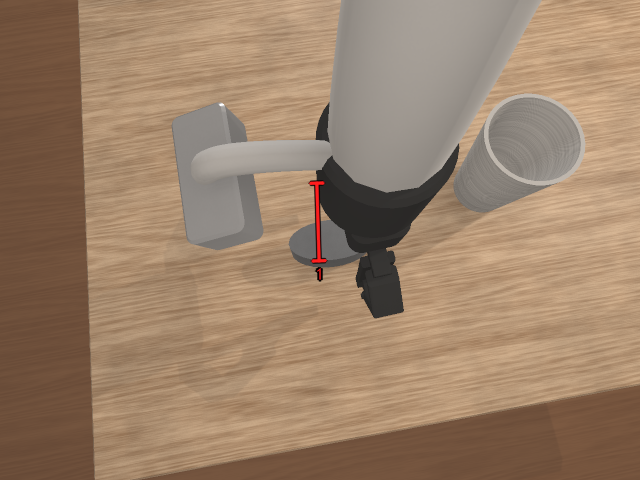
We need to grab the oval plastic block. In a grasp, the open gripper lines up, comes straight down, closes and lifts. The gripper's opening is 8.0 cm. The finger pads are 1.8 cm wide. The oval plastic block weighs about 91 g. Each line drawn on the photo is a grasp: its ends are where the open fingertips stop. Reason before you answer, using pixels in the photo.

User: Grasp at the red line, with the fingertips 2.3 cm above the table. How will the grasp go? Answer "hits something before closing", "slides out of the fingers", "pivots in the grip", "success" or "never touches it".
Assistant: Open fingertips: [316, 183] and [319, 260]
Way in: a finger hits the oval plastic block at [328, 256].
Answer: hits something before closing
